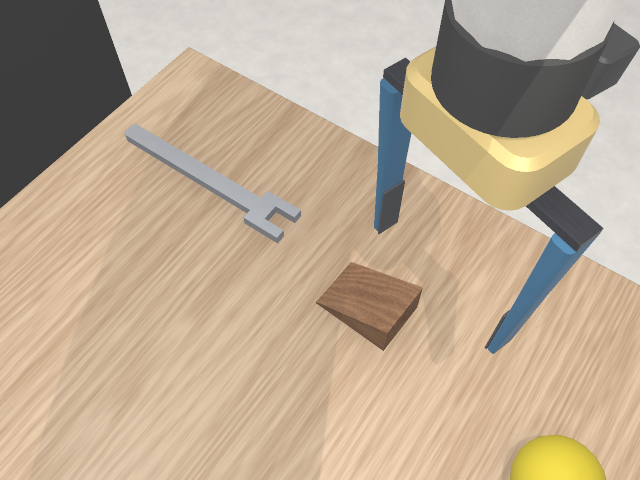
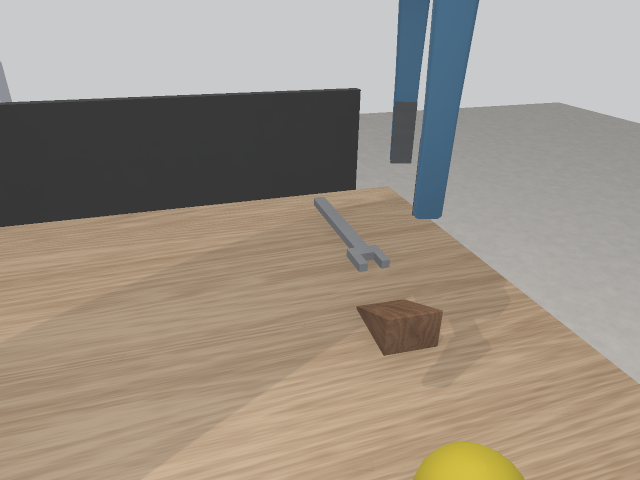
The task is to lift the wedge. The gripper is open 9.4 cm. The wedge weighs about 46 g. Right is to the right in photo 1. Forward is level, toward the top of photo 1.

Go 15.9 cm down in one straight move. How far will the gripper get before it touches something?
About 13.6 cm
